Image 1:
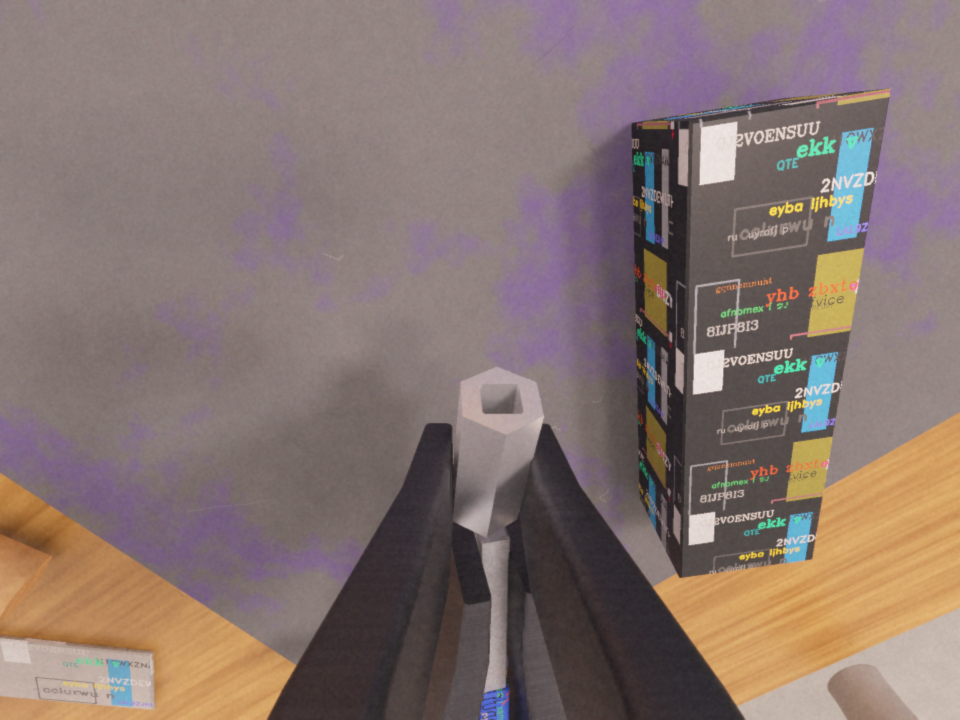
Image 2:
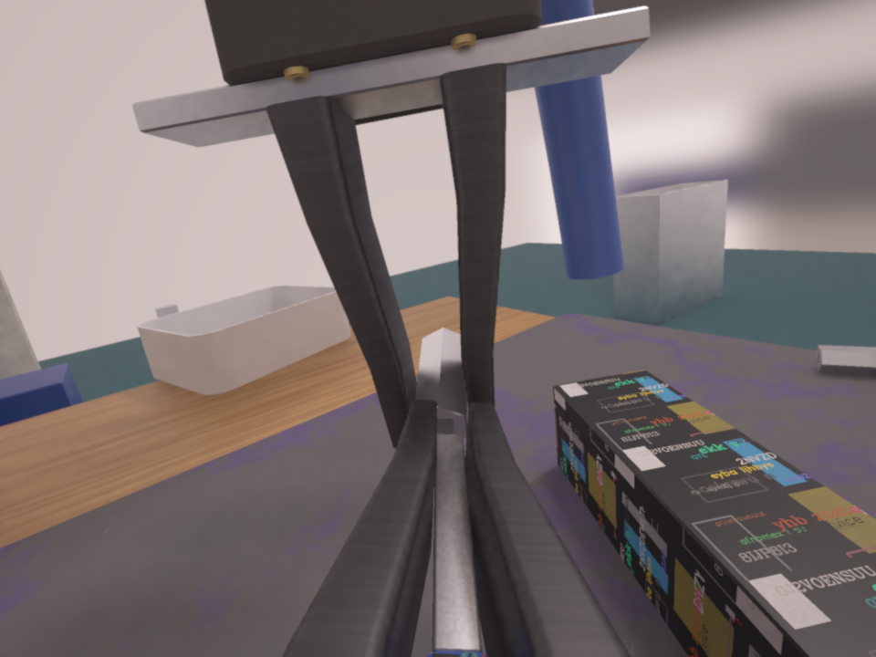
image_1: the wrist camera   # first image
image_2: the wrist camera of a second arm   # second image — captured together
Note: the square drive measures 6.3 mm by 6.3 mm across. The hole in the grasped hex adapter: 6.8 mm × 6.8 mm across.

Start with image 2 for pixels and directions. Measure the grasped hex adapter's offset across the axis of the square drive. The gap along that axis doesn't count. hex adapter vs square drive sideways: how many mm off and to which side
1.9 mm, left

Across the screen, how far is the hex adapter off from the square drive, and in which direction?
1.9 mm to the left

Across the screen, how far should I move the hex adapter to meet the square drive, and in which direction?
1.9 mm to the right

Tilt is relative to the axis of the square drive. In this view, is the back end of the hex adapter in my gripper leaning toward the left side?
No

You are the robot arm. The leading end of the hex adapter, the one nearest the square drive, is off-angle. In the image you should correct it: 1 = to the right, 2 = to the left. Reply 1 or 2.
1

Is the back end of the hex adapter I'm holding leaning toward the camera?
Yes.

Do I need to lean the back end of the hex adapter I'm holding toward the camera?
No.
